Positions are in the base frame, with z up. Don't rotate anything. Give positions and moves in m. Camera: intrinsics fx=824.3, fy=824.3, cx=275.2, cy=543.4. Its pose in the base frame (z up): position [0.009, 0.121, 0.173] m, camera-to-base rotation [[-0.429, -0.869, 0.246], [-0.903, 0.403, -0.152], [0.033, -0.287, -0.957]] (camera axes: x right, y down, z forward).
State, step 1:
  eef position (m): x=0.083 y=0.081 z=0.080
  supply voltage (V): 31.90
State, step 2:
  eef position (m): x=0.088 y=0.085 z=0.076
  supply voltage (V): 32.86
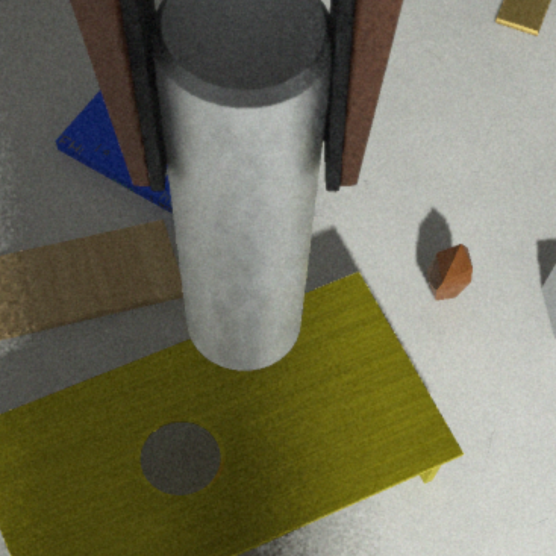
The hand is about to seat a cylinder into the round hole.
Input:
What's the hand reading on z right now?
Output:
0.076 m

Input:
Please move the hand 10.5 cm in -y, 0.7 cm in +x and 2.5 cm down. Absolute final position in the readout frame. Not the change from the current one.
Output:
x=0.095 y=-0.020 z=0.051
